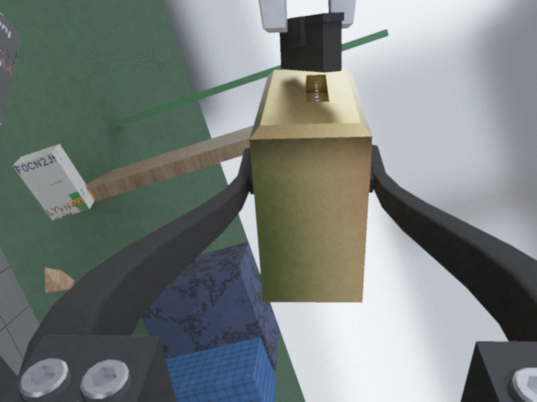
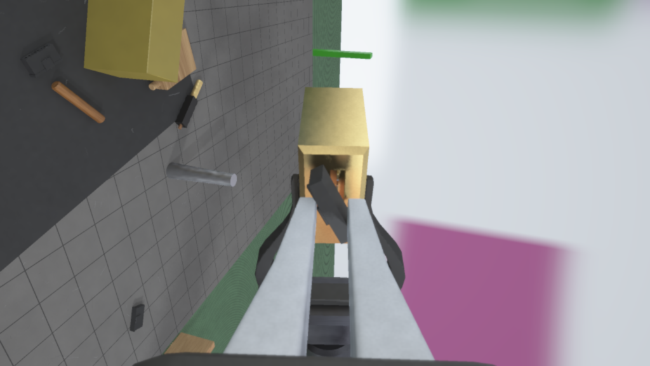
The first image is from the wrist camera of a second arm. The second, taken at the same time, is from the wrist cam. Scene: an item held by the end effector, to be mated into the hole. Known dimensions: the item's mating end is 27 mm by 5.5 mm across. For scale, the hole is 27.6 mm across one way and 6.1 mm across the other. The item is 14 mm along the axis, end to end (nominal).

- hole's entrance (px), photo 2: [337, 196]
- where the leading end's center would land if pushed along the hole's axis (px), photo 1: [309, 82]
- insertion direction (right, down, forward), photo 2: [0.02, -0.65, 0.76]
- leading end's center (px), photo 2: [332, 193]

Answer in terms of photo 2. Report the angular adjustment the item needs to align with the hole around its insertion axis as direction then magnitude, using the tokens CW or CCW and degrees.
CW 27
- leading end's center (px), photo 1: [308, 70]
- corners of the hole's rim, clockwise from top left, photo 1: [305, 74], [325, 74], [329, 101], [305, 102]
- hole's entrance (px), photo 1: [316, 87]

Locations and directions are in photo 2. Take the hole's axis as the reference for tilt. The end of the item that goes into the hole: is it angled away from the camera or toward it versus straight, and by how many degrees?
Away from the camera, 10°

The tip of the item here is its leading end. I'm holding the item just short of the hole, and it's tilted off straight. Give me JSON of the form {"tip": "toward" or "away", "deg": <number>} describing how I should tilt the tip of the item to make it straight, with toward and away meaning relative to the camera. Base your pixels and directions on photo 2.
{"tip": "toward", "deg": 10}

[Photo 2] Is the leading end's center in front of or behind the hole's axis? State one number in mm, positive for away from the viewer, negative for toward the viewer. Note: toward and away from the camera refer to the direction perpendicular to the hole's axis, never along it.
-4.7

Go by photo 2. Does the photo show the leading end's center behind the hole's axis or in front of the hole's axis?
in front
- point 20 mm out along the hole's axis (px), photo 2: [337, 231]
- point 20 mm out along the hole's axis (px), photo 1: [316, 10]
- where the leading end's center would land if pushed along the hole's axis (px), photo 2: [332, 187]

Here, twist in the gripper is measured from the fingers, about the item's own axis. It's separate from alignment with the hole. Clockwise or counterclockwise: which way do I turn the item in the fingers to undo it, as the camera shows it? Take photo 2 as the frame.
clockwise

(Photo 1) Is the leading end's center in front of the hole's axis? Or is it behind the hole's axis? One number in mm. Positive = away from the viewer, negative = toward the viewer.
4.6

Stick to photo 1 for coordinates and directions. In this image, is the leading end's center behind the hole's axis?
yes
